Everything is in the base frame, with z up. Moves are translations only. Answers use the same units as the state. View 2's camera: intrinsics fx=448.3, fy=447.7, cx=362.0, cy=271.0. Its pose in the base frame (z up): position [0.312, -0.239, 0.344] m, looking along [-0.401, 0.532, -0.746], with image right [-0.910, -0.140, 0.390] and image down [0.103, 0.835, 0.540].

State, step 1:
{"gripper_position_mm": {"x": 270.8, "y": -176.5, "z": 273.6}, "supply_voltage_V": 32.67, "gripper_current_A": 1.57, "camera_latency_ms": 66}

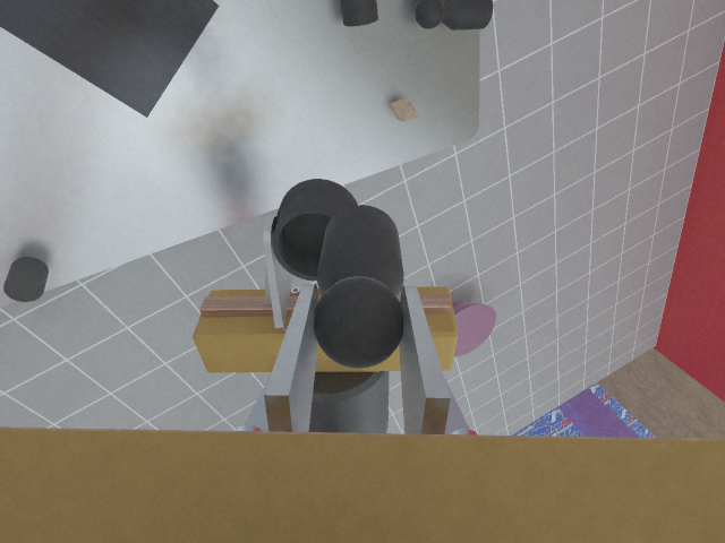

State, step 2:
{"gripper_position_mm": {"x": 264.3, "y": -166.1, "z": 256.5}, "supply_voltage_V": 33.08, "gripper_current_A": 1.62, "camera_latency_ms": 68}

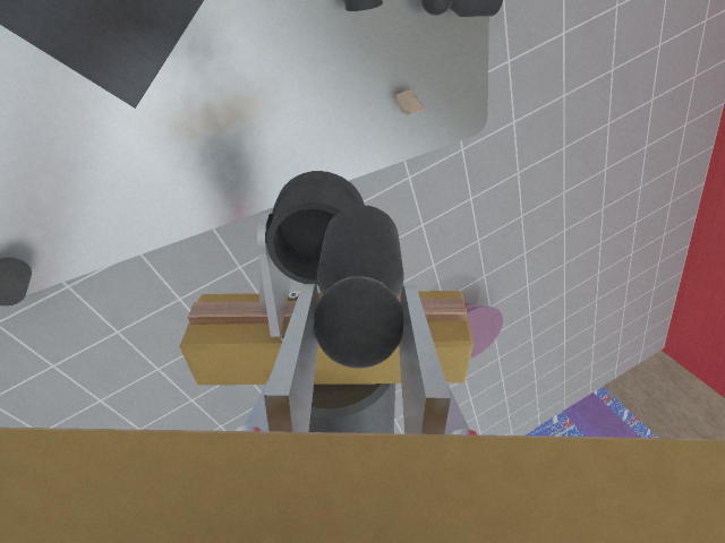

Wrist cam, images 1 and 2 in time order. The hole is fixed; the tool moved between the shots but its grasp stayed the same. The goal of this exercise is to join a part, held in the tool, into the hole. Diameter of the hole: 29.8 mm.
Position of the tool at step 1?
{"x": 270.8, "y": -176.5, "z": 273.6}

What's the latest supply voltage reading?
33.08 V

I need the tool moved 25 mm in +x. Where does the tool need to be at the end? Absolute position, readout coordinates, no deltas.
{"x": 289.3, "y": -166.1, "z": 256.5}

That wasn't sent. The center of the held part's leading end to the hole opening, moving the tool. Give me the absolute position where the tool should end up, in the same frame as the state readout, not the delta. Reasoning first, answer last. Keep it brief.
Now at {"x": 264.3, "y": -166.1, "z": 256.5}
Move by {"x": 14.3, "y": 6.7, "z": -8.9}
x: 264.3 + 14.3 = 278.6
y: -166.1 + 6.7 = -159.4
z: 256.5 - 8.9 = 247.6
Answer: {"x": 278.6, "y": -159.4, "z": 247.6}
